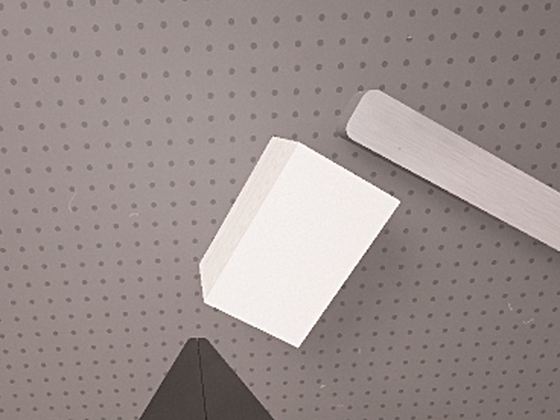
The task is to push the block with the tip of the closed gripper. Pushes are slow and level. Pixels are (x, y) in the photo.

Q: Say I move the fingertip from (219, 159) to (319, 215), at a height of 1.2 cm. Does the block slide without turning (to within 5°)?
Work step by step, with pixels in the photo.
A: In the photo, it goes mostly right.
The center of mass is at (284, 237). Projected to the push's height, it's at (279, 230).
The push's line passes above the center of mass.
Pushing right, above the center of mass, turns it clockwise.
Answer: No
